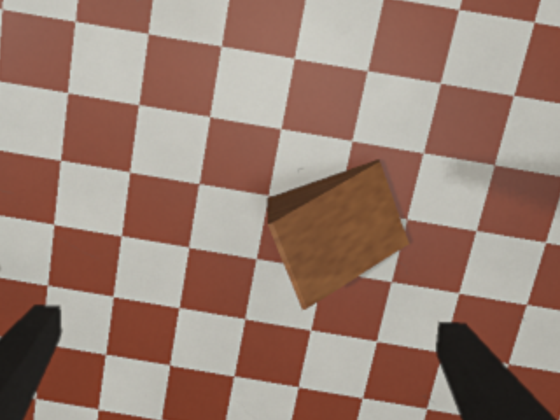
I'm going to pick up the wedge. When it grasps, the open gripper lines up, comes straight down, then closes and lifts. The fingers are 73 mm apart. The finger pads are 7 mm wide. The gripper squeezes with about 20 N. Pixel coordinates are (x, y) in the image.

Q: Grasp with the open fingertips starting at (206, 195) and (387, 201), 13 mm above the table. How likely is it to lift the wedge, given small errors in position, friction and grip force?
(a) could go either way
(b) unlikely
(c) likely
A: b
